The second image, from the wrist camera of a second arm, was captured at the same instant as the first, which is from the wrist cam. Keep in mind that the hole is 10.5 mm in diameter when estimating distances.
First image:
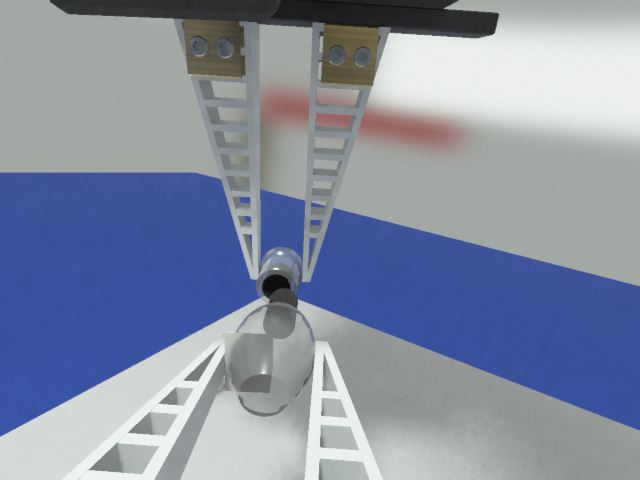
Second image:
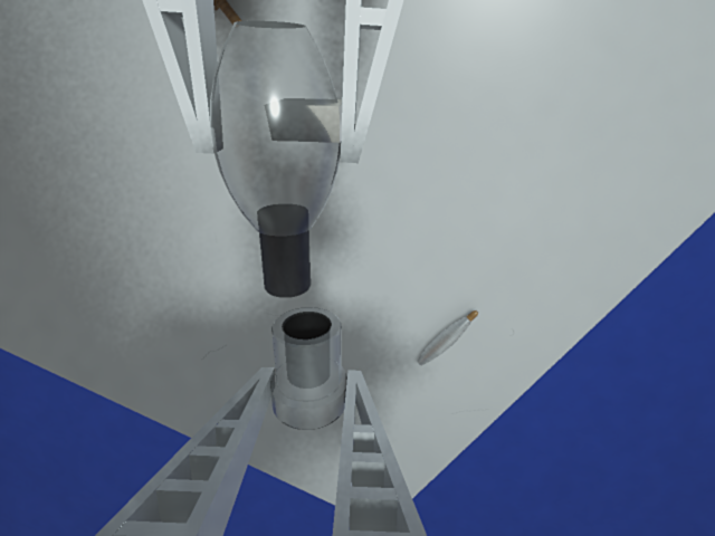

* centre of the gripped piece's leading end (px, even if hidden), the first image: x=284, y=300
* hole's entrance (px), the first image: x=276, y=287
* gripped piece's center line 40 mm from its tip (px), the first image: x=269, y=370
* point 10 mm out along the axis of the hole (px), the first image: x=273, y=299
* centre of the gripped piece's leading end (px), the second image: x=287, y=286
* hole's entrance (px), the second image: x=306, y=324
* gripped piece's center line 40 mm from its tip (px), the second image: x=274, y=85
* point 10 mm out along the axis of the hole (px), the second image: x=305, y=286
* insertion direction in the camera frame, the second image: [-0.02, 0.90, 0.44]
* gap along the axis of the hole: 9 mm
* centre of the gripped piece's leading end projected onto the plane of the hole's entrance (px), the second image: x=290, y=322
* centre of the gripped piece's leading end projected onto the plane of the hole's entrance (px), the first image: x=286, y=289
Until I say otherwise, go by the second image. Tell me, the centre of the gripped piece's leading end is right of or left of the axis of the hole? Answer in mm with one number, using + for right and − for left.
-4
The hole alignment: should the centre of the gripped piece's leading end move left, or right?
right
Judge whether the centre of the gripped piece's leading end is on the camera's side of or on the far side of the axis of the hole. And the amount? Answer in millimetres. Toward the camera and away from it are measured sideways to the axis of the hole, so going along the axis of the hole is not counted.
far side, 1 mm
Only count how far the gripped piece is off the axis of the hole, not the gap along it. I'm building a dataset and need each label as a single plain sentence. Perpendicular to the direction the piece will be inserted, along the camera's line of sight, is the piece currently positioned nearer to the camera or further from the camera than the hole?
It is positioned further from the camera.
